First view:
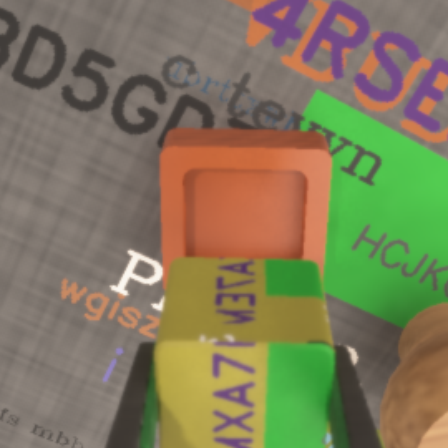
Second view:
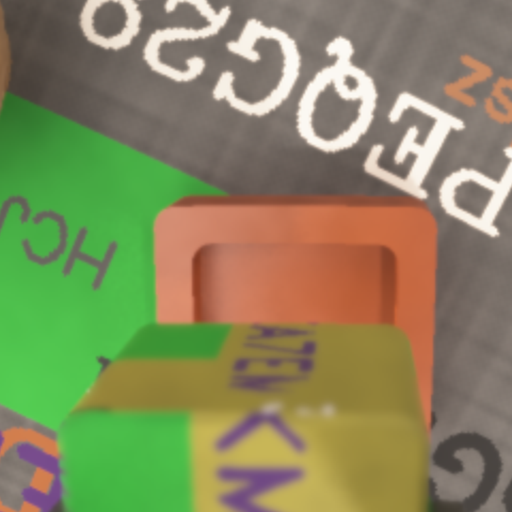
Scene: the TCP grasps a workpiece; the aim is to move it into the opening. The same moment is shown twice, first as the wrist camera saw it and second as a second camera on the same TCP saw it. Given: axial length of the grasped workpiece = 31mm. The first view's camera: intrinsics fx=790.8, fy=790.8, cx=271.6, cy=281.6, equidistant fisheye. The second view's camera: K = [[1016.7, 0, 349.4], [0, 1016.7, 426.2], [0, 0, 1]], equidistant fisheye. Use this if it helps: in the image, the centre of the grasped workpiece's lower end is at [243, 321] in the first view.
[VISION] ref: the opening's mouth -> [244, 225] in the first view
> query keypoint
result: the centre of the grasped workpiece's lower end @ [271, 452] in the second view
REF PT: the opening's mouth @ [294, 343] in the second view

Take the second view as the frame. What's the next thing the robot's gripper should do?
It's lined up and straight, so slide it straight in.
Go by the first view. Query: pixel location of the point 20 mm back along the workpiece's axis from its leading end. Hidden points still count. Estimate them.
[243, 379]
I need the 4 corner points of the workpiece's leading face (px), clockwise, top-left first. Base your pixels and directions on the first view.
[172, 258], [317, 261], [308, 378], [176, 375]
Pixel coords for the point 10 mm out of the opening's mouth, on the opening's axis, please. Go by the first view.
[244, 243]
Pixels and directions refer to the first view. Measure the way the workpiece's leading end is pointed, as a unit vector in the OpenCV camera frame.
[-0.03, -0.49, 0.87]
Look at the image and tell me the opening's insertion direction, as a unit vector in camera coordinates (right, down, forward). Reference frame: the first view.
[-0.03, -0.49, 0.87]
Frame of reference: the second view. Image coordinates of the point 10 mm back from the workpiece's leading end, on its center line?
[264, 488]
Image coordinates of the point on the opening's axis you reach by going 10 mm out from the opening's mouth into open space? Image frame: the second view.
[290, 361]
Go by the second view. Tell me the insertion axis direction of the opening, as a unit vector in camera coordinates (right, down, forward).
[0.01, -0.33, 0.94]
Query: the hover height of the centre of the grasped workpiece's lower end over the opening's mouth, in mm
45.7
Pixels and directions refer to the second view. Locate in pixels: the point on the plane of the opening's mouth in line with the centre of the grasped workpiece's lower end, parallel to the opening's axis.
[296, 345]
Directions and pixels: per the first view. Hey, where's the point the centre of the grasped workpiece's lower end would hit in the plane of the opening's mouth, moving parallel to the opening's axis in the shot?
[243, 225]
